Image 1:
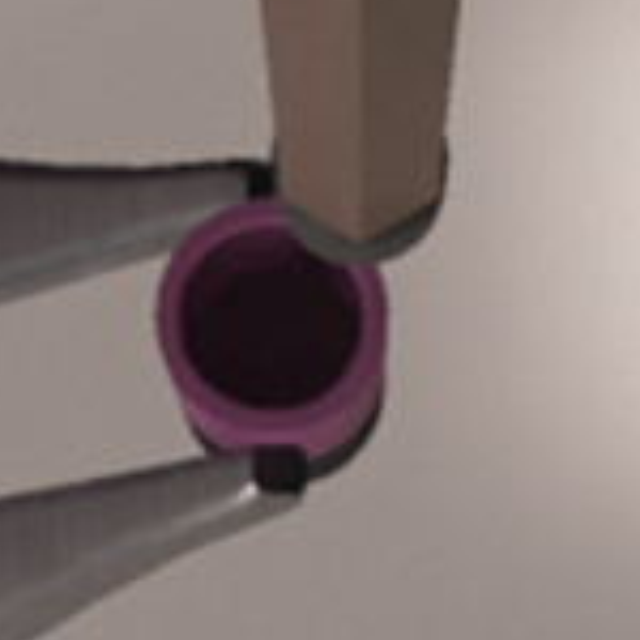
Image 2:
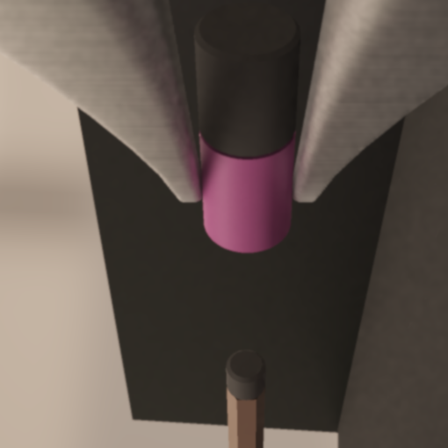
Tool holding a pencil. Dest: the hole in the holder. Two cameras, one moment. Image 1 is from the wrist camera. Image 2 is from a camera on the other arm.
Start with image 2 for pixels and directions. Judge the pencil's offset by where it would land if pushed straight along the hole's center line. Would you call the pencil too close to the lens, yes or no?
No
